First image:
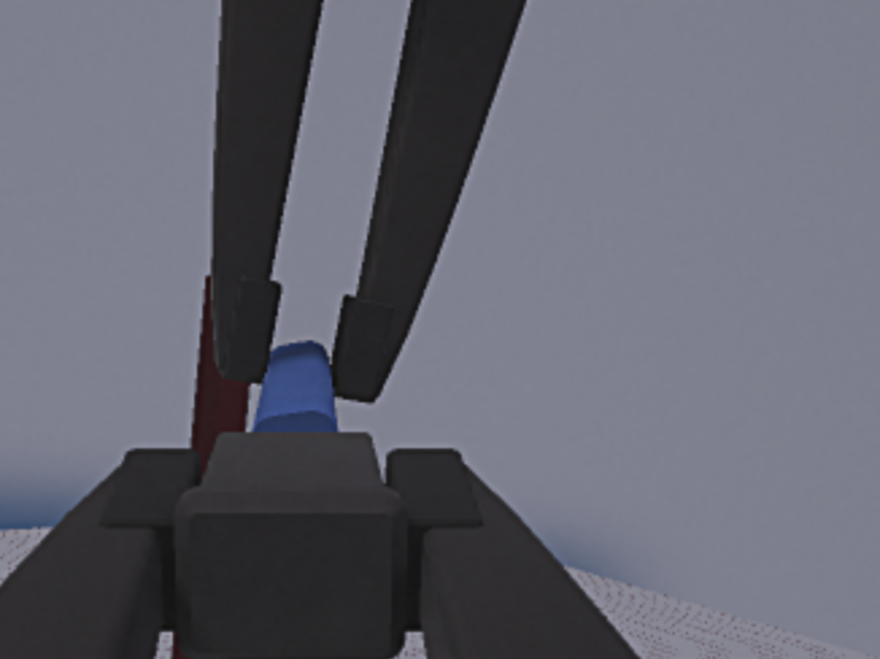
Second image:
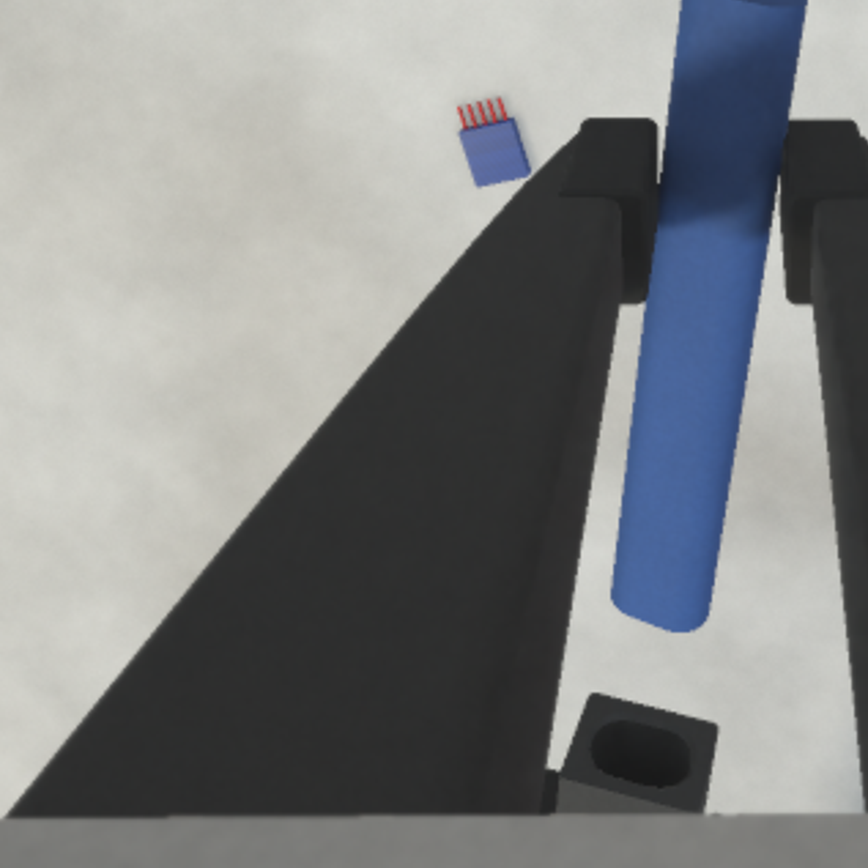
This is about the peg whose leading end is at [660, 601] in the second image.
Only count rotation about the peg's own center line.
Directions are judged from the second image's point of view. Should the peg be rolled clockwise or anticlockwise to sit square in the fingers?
Anticlockwise
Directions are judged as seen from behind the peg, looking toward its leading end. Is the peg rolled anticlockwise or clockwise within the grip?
Clockwise
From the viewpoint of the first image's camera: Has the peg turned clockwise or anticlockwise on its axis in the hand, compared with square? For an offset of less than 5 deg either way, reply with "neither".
Anticlockwise
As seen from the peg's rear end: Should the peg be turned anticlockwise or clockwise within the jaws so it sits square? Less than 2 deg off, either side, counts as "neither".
Anticlockwise
